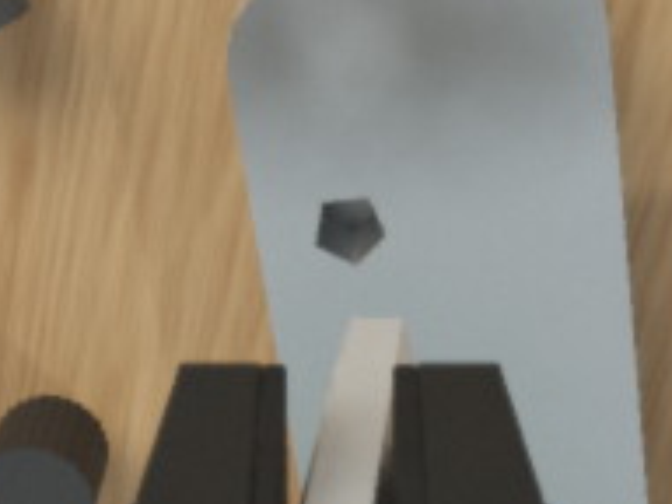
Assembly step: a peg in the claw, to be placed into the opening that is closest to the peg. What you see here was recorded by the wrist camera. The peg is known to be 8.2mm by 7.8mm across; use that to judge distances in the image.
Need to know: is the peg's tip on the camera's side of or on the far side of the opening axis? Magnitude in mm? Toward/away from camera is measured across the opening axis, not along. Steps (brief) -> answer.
Tip at [376, 351], opening at [349, 230]
Gap along the axis ≈ 52.6 mm
Pushed straight in, it lands at [368, 198]
Its miss has a component of 31.8 px towards the camera
Scale that way ≈ 7.68 px/mm
Offset = 31.8 / 7.68 = 4.1 mm
=> 4.1 mm to the camera's side
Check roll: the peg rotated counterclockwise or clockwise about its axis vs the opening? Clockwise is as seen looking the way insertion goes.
clockwise
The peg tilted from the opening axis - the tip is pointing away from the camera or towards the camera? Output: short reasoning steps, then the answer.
Tip at [376, 351]
30 mm back along its center line: [354, 463]
If it were straight, that would be at [382, 481]
The difference has a component of 18.2 px towards the camera
At about 10.7 px/mm, that's 18.2 / 10.7 = 1.7 mm
Its rear end leans asin(1.7 / 30) = 3° that way, so its tip points away from the camera
=> away
